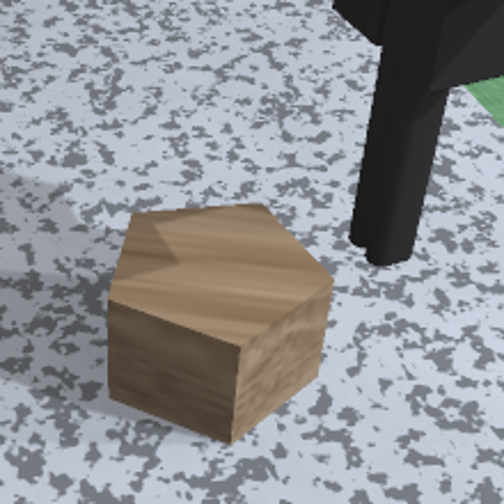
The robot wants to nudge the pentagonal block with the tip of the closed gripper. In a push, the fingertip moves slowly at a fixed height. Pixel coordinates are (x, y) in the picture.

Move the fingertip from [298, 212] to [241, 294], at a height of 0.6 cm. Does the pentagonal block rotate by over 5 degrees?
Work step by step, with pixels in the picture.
In the picture, it goes mostly down.
The center of mass is at [211, 316]. Projected to the push's height, it's at [209, 344].
The push's line passes through the center of mass.
Pushing down, through the center of mass, slides it with almost no turn.
Answer: No
